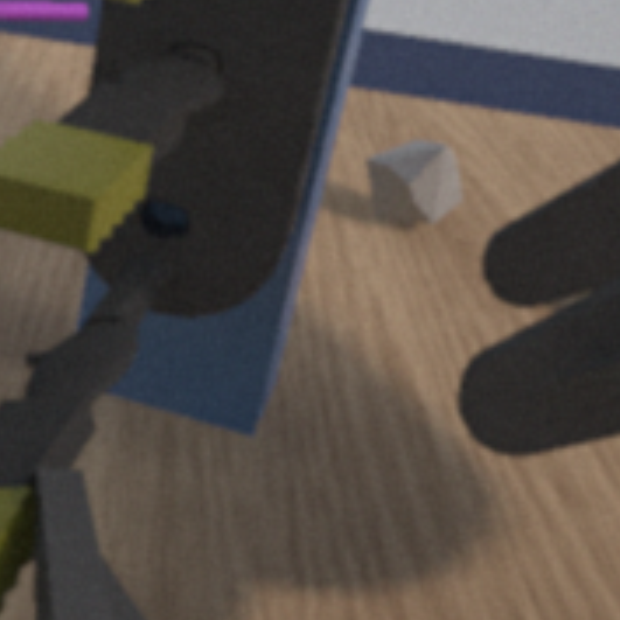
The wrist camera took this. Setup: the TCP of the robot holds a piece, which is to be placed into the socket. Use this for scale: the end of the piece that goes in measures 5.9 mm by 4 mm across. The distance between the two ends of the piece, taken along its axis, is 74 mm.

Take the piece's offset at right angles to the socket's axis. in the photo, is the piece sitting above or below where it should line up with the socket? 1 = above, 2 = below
2
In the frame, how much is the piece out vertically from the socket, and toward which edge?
6.1 mm, toward the bottom edge
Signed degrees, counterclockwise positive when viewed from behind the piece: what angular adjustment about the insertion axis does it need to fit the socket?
-23
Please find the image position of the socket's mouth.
(163, 220)
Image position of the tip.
(148, 269)
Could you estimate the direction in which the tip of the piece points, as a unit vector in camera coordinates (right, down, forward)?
[0.36, -0.37, 0.86]
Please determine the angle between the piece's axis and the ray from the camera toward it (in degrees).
26°
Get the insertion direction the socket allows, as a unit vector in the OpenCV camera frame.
[0.36, -0.35, 0.86]
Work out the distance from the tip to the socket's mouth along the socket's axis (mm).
1.8 mm
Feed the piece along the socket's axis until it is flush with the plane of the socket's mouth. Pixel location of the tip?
(152, 264)
